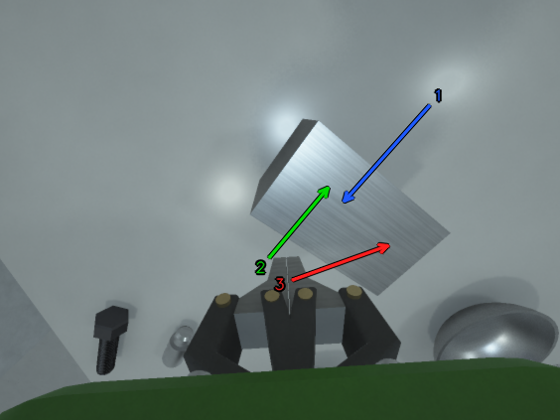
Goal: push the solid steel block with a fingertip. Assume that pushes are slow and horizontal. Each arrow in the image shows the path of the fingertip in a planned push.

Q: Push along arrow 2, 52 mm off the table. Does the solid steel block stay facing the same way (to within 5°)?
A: No
